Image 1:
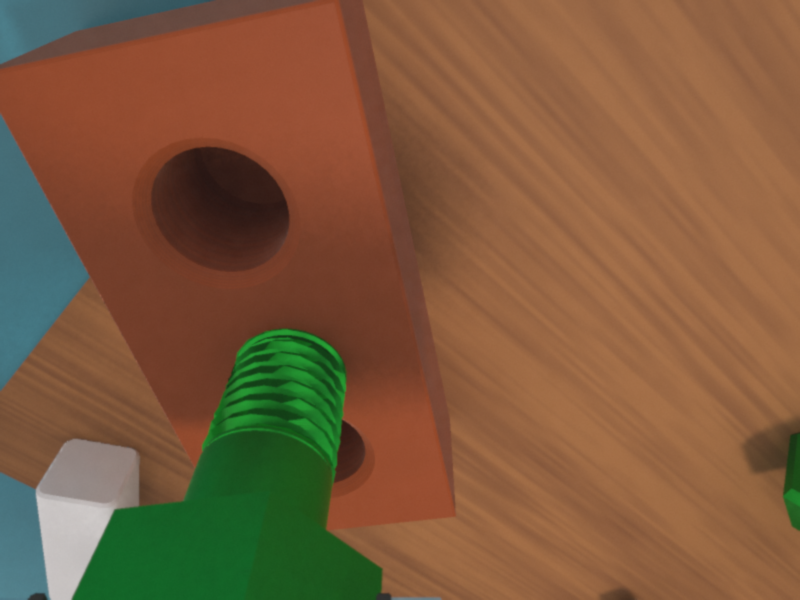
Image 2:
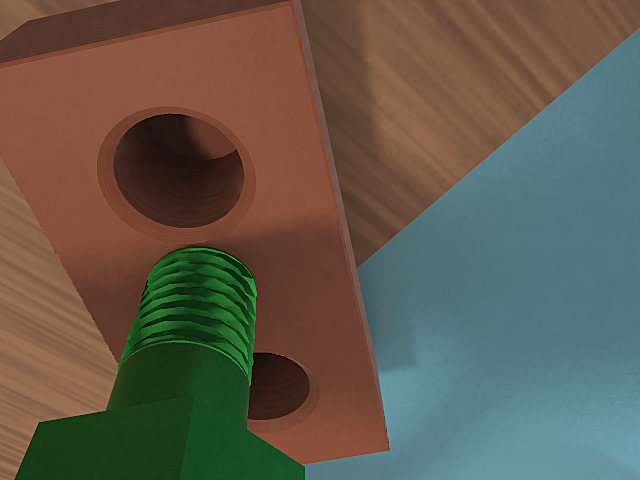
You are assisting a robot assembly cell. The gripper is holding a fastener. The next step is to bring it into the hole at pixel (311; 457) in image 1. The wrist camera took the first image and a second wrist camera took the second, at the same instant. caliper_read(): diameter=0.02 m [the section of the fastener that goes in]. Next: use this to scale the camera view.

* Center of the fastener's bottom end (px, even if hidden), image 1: (292, 370)
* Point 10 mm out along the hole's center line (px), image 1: (303, 499)
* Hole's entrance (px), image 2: (177, 180)
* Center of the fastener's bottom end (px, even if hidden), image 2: (203, 287)
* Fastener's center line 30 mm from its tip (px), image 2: (176, 424)
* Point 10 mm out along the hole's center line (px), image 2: (166, 213)
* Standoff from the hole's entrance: 0 mm
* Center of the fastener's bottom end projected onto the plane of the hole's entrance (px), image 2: (203, 287)
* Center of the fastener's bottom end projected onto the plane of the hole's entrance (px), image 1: (292, 370)

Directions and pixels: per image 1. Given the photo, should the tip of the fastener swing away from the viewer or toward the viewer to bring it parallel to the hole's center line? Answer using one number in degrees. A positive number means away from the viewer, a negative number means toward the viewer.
0

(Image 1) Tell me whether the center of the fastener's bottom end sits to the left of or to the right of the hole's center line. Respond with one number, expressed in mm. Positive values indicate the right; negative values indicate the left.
-7

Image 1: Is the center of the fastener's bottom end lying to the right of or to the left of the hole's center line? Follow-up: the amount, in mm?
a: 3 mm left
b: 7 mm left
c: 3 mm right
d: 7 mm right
b

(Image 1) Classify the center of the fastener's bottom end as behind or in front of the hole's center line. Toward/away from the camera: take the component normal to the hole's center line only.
In front

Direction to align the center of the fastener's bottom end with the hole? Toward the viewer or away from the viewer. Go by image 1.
Away

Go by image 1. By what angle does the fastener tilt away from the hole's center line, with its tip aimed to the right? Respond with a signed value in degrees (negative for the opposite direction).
0

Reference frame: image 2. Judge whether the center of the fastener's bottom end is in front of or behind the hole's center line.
Behind
